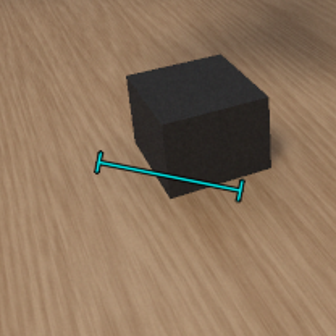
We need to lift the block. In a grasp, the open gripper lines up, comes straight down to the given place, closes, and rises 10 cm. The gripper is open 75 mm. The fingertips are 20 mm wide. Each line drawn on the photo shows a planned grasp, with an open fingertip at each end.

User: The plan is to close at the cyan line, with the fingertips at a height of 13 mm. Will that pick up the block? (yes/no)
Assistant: no
